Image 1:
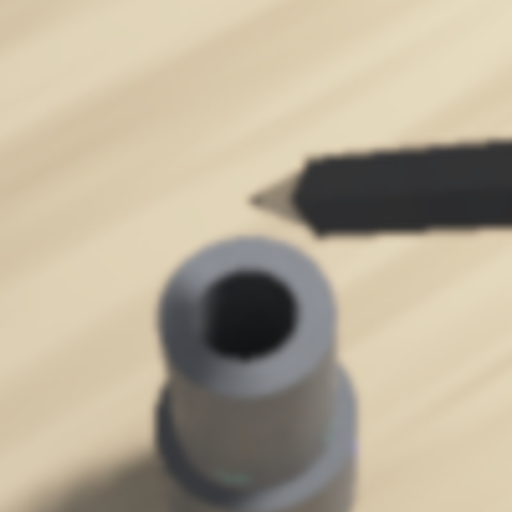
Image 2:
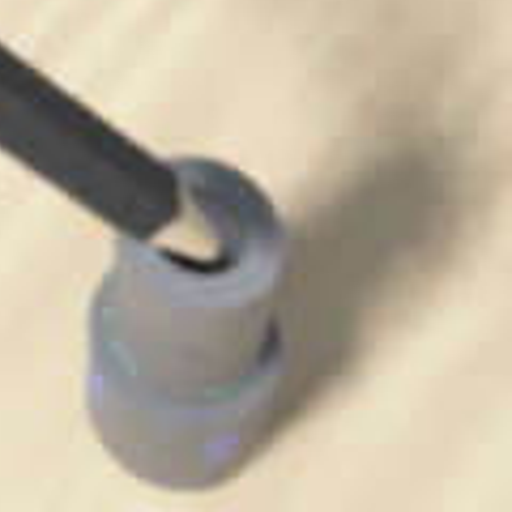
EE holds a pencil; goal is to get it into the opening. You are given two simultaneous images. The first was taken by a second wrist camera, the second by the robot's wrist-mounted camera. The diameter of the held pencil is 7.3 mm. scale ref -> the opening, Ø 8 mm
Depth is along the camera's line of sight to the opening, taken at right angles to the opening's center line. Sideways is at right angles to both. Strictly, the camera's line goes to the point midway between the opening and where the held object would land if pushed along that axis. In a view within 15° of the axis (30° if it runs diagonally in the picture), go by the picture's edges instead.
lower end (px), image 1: (252, 200)
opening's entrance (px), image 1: (247, 315)
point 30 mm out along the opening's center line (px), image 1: (236, 196)
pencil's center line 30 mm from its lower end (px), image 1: (458, 186)
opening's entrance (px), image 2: (198, 230)
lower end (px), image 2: (227, 260)
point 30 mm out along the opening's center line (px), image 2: (216, 110)
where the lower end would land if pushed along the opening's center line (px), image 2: (220, 299)
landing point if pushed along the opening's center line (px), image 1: (256, 244)
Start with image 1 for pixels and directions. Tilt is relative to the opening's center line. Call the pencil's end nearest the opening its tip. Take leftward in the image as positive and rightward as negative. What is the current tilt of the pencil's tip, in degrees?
27°
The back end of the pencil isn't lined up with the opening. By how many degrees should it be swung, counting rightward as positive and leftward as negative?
-27°
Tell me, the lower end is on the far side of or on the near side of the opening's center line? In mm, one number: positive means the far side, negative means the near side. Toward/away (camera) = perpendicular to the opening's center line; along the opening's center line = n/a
6.0
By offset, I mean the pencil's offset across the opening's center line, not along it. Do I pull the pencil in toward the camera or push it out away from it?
Pull it in toward the camera, 6.0 mm.
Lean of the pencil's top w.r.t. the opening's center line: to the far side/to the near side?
near side
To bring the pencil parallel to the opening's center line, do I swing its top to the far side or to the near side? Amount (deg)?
far side, 20°
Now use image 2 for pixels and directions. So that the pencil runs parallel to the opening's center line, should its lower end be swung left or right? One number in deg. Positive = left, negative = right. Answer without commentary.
33
